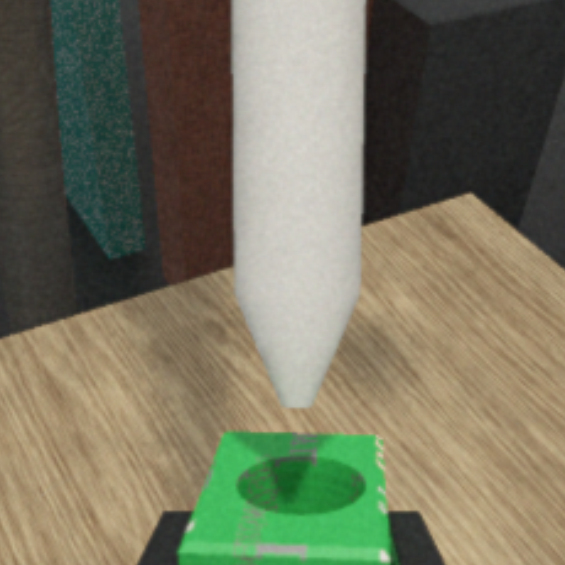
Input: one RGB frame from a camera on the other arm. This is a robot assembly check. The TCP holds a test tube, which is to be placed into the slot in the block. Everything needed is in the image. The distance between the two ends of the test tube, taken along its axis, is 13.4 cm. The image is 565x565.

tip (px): [296, 405]
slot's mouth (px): [301, 483]
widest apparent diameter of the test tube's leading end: 31 px
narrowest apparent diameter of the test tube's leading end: 3 px
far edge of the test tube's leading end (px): [296, 404]
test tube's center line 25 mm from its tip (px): [297, 275]
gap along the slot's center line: 18.0 mm
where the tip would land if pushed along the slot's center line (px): [296, 487]
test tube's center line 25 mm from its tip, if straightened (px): [296, 278]
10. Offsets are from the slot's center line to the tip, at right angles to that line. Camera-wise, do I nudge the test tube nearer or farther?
farther
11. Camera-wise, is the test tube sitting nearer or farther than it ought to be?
nearer
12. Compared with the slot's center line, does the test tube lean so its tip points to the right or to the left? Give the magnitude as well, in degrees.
0°
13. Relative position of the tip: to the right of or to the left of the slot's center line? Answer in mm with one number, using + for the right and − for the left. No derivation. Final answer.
-0.9
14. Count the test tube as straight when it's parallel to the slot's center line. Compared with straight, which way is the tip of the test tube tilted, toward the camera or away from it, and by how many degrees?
Toward the camera, 16°
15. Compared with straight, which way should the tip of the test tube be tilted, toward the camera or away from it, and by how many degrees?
Away from the camera, 16°
